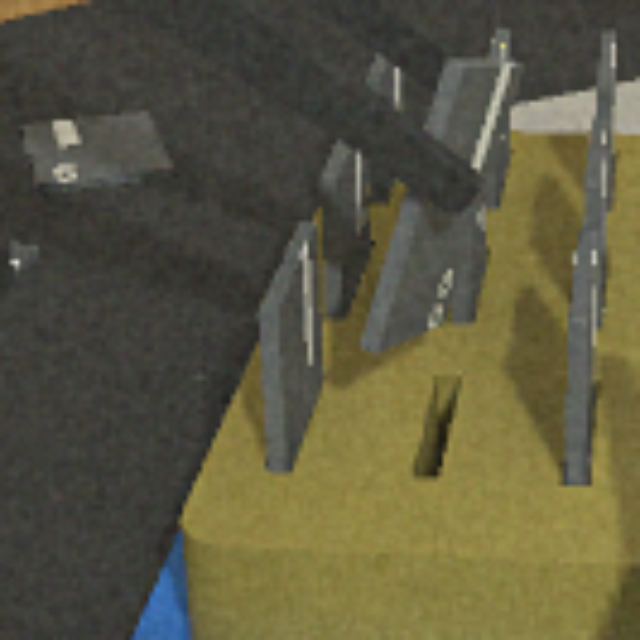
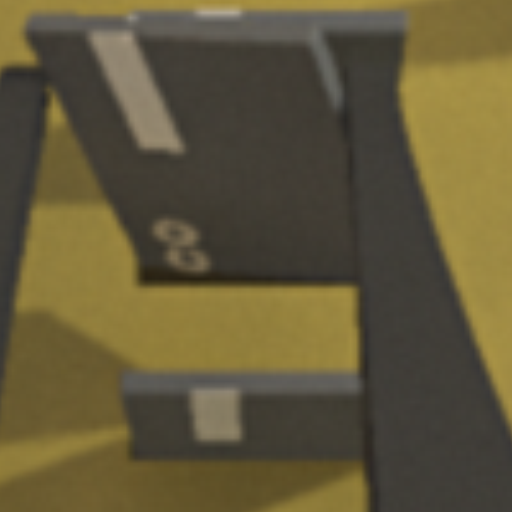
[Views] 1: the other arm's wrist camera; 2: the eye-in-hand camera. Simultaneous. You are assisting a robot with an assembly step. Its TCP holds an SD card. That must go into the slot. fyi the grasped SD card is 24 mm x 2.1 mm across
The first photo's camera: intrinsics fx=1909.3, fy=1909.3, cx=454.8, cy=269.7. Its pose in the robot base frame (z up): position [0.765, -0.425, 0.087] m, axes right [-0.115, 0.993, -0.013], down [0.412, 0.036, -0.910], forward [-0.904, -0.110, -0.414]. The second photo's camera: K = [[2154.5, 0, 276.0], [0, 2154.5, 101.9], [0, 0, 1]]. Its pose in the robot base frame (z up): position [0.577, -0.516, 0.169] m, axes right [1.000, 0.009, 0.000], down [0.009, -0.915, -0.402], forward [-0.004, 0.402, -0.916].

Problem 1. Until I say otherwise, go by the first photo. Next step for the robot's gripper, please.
Tilt the SD card's back end 18.0° left and 12.4° to the near side, pivoting on its leading end. Roll it 13.6° counterclockwise, as seen from its back end. Shift the SD card 4 mm right. Then guide it straight in.
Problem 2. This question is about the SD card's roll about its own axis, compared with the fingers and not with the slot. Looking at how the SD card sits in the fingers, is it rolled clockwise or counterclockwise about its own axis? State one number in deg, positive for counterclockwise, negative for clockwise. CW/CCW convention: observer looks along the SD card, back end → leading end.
-15.7
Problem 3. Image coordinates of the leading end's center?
(403, 335)
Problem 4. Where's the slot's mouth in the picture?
(437, 422)
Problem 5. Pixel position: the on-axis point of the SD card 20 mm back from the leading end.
(456, 166)
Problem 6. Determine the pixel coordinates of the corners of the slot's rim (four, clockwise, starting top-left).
(437, 371), (461, 372), (438, 478), (411, 477)
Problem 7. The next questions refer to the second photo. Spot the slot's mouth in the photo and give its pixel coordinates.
(269, 270)
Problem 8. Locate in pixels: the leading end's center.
(270, 268)
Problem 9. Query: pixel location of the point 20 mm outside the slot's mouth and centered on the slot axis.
(268, 191)
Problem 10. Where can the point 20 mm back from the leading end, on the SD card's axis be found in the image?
(208, 125)
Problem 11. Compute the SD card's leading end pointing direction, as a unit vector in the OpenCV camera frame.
[0.24, 0.63, 0.74]
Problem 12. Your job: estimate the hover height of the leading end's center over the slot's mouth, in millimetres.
11
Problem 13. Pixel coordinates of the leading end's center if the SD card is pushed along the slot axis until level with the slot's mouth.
(270, 307)
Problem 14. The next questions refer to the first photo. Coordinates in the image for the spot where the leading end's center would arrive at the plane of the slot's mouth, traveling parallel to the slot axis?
(406, 421)
